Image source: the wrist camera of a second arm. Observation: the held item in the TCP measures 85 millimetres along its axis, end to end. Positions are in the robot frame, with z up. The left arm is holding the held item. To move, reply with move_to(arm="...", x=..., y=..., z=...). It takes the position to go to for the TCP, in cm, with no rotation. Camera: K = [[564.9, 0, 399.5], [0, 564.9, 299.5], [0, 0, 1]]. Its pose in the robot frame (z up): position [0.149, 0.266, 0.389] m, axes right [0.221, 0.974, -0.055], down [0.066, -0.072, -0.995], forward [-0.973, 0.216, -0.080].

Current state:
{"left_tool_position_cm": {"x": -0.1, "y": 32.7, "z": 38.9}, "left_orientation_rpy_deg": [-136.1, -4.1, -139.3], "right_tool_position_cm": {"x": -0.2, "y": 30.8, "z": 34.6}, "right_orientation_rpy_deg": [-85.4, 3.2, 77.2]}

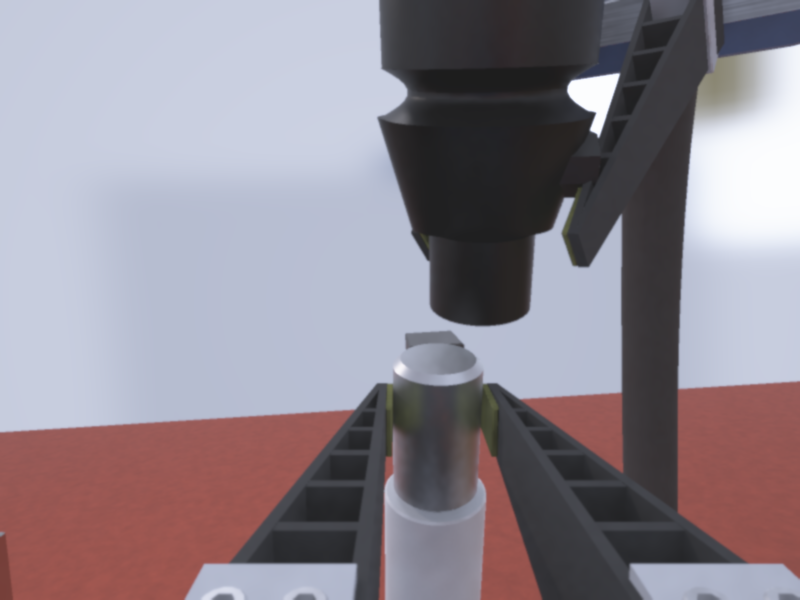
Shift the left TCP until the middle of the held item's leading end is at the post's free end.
move_to(arm="left", x=1.5, y=30.8, z=37.7)
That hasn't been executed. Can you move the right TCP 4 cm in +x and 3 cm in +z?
move_to(arm="right", x=3.8, y=30.8, z=37.6)
